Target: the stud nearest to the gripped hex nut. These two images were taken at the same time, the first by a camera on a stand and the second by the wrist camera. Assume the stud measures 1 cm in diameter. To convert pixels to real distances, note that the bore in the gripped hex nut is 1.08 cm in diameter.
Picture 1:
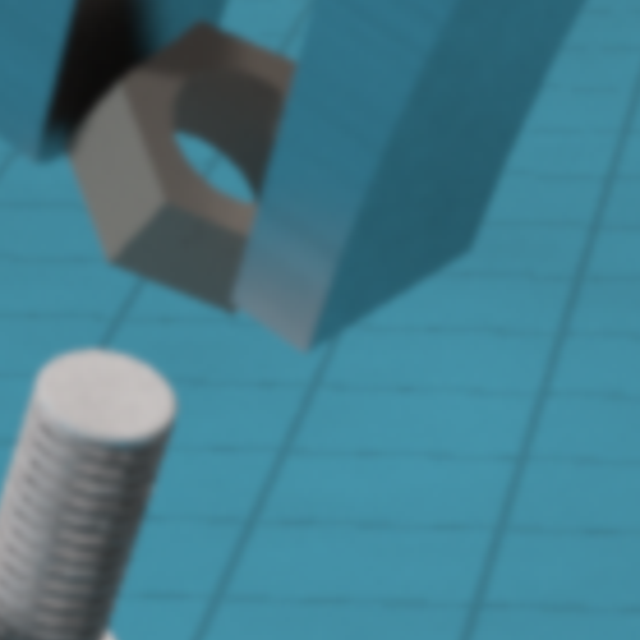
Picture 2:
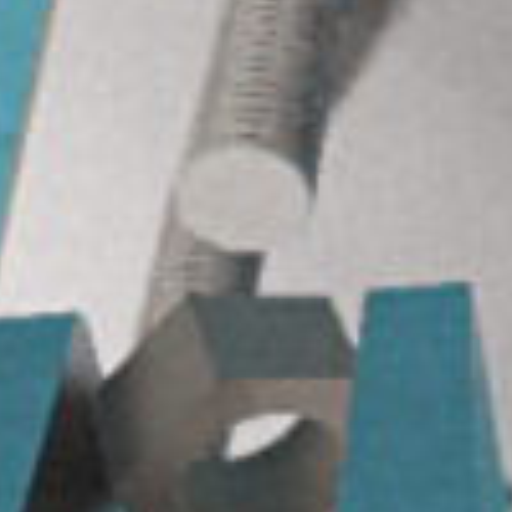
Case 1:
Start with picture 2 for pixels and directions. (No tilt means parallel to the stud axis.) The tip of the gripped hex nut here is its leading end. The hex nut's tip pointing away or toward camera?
away
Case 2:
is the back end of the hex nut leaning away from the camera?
no
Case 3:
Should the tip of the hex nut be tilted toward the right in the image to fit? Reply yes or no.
yes
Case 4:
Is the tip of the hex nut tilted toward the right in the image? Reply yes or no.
no
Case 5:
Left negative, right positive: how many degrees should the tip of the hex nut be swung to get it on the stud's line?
20°
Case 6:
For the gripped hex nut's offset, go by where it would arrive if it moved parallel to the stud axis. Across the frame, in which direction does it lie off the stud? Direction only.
right
